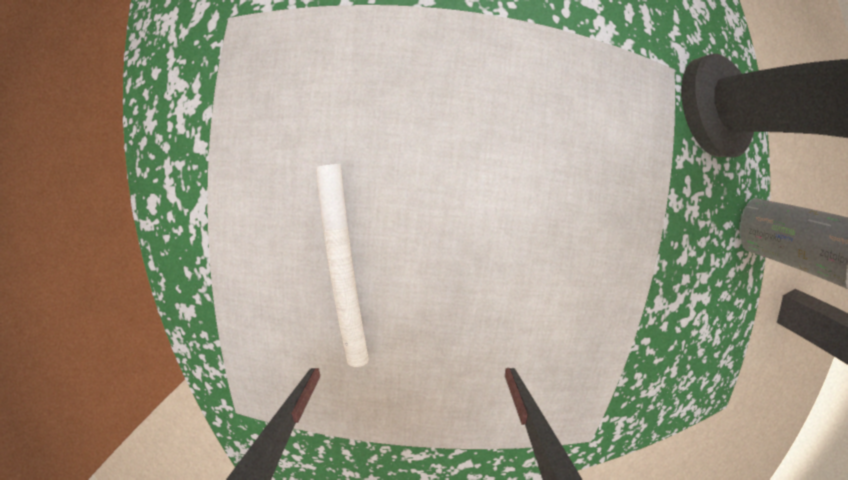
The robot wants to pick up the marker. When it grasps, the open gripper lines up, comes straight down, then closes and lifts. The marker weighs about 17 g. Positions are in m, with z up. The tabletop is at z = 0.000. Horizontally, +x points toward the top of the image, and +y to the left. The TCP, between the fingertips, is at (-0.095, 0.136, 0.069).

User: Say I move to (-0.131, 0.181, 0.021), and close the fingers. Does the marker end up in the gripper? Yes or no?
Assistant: No
